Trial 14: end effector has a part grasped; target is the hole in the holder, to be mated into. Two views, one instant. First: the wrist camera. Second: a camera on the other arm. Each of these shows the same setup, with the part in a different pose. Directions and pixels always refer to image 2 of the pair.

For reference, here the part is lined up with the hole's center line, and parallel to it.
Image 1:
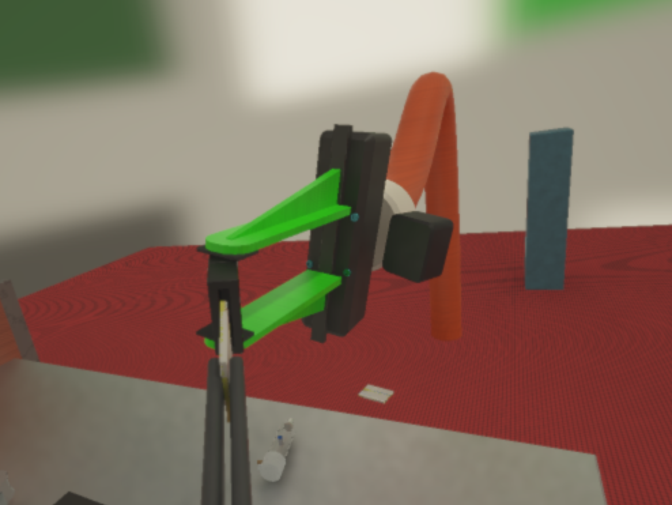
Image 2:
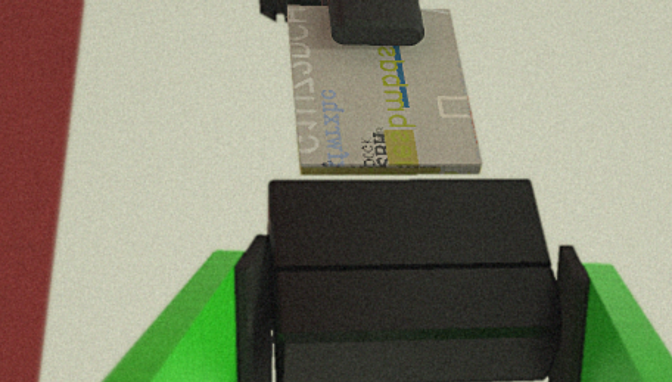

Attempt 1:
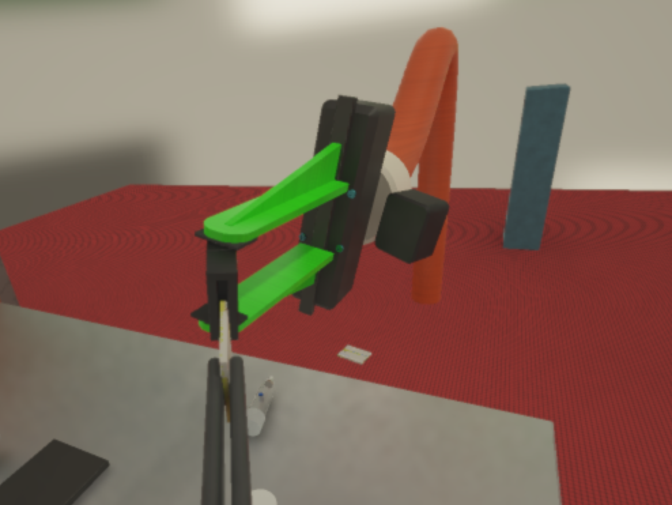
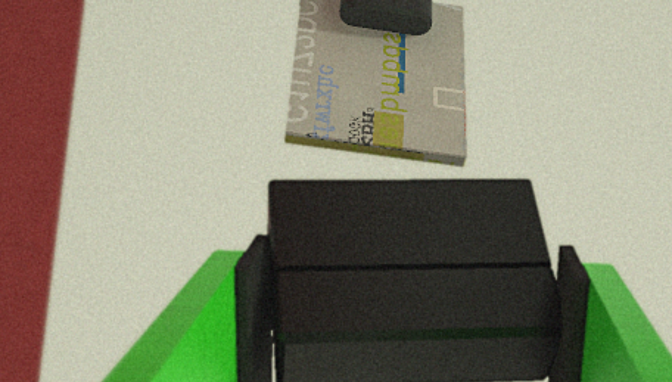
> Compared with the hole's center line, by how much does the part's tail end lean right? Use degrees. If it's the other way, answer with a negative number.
7
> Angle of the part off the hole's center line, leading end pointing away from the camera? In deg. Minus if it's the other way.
-2
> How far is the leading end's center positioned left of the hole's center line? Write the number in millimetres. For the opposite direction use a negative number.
2
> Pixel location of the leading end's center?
[376, 150]
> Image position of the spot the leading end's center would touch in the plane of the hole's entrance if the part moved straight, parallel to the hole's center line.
[383, 202]

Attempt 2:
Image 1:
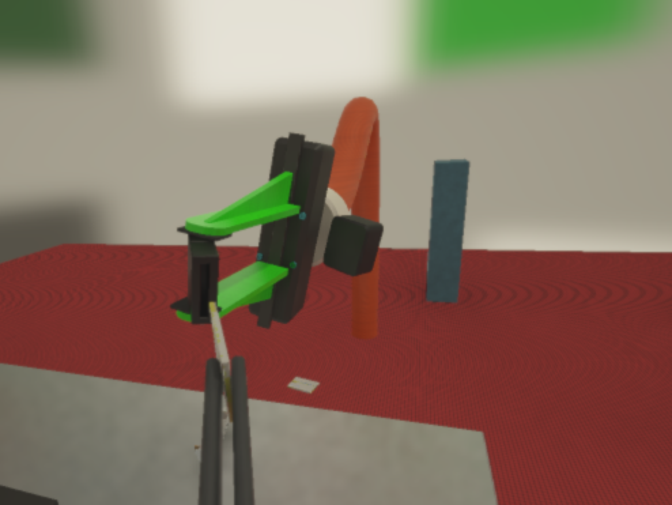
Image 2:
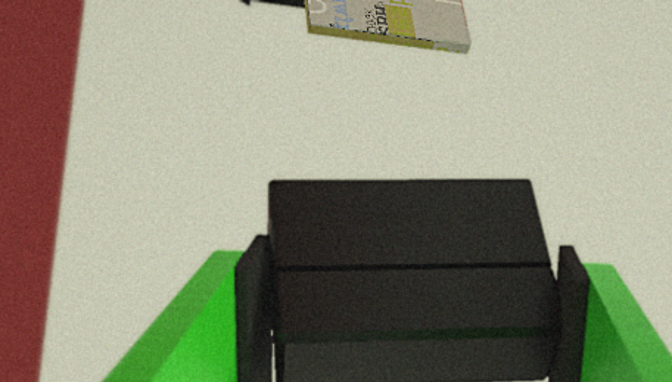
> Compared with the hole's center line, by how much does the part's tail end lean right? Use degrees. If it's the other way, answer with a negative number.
0
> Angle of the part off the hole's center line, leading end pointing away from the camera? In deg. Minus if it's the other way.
0
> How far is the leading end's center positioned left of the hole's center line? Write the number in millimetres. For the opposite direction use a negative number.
-3
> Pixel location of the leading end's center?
[391, 39]
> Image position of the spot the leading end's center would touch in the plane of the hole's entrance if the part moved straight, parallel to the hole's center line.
[417, 203]

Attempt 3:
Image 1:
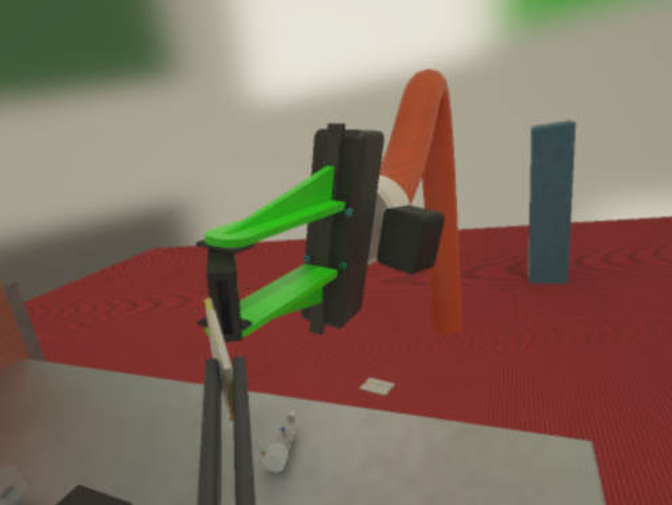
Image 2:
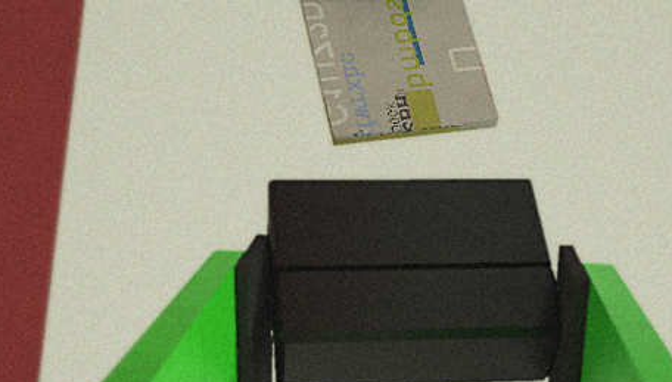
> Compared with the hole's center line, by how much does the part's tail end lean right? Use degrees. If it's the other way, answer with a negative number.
-5
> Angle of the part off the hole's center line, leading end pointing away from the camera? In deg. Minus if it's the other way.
12
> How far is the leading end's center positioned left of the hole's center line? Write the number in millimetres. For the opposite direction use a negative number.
-4
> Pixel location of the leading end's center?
[417, 133]
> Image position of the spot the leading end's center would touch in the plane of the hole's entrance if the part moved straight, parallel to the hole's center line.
[433, 229]

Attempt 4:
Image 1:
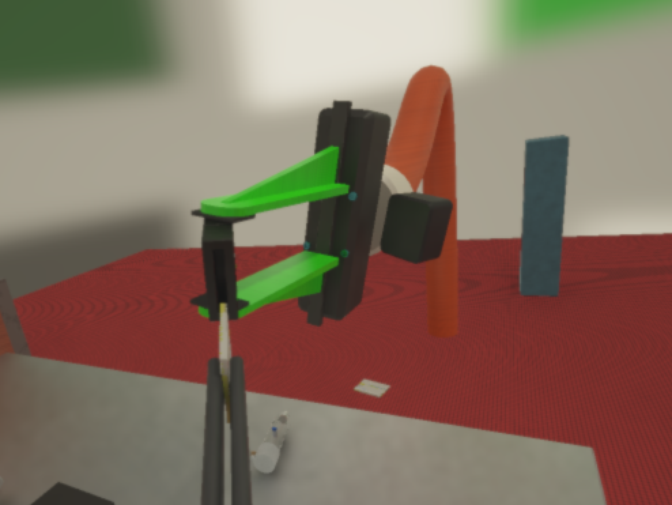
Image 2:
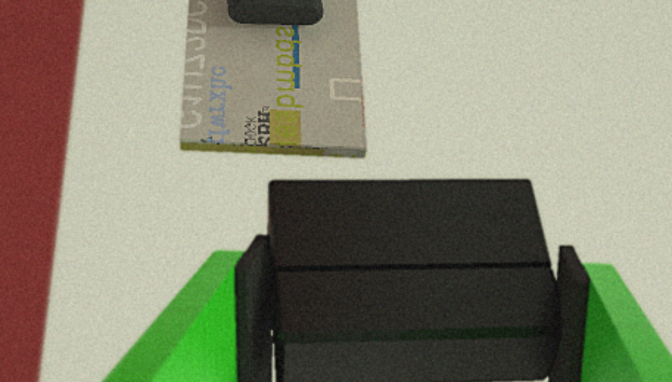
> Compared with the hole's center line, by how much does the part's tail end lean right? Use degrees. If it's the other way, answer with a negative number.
3
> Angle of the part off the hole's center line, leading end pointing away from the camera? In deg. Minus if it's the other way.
0
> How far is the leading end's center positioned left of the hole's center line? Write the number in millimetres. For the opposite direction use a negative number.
15
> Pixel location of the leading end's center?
[274, 150]
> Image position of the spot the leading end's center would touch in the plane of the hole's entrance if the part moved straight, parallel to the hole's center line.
[277, 203]

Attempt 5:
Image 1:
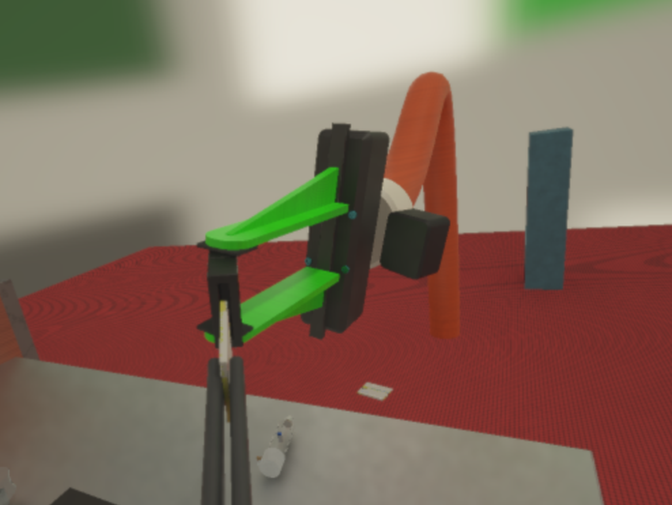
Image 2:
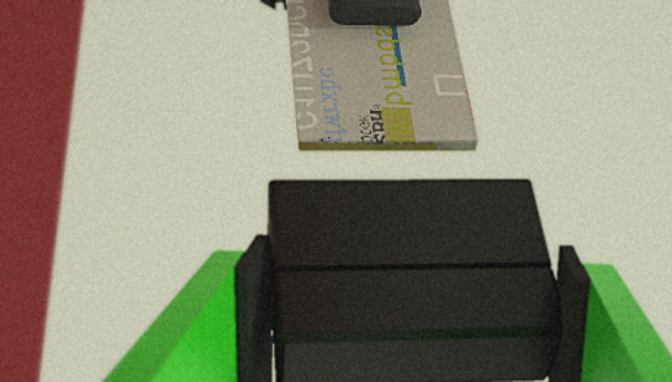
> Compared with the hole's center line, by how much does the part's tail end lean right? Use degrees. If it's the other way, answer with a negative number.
0
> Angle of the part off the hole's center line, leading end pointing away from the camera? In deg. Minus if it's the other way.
0
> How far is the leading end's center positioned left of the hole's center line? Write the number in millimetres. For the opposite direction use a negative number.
0
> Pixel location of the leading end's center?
[389, 146]
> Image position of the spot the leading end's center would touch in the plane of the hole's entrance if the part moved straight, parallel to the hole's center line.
[398, 206]
